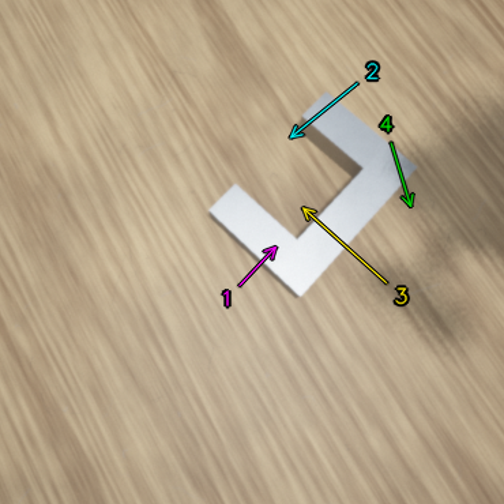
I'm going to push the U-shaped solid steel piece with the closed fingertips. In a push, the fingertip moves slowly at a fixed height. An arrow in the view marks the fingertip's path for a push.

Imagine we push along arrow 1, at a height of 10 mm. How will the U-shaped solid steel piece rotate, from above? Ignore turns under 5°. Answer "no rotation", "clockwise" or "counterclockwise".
no rotation
